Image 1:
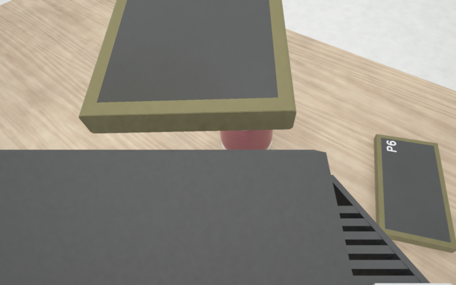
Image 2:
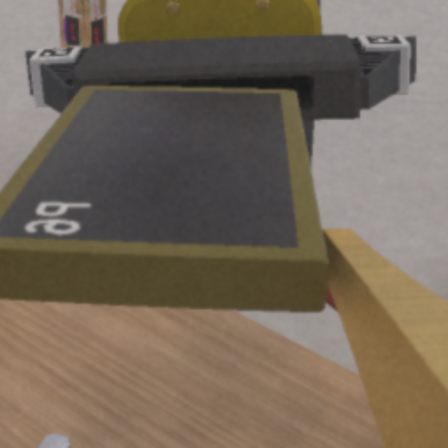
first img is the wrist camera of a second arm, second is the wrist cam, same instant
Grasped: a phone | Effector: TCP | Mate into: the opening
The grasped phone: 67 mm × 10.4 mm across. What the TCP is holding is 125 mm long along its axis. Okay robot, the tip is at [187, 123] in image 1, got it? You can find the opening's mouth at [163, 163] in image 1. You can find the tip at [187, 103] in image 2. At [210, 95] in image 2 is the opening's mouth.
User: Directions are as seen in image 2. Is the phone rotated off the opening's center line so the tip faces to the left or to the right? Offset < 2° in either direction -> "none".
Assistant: none
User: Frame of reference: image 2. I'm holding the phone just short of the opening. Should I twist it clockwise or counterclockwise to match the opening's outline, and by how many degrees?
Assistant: Counterclockwise, 3 degrees.
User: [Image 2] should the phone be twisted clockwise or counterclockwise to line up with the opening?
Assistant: counterclockwise
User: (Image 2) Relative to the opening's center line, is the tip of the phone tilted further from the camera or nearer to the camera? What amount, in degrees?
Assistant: further, 3°
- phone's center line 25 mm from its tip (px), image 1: [193, 65]
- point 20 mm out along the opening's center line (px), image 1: [170, 110]
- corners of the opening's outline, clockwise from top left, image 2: [105, 83], [314, 75], [315, 109], [108, 116]
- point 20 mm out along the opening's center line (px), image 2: [208, 114]
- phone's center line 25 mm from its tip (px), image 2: [181, 125]
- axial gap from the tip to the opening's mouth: 14 mm
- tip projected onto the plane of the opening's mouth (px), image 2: [190, 91]
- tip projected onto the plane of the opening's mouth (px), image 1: [184, 160]
